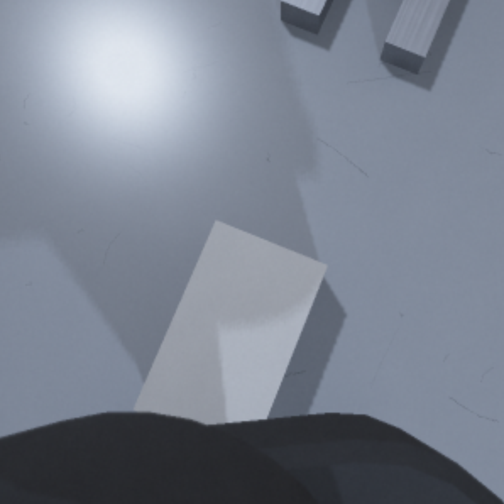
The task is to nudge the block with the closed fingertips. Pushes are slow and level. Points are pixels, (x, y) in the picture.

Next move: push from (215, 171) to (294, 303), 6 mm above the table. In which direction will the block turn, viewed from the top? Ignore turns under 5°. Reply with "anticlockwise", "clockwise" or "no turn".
clockwise
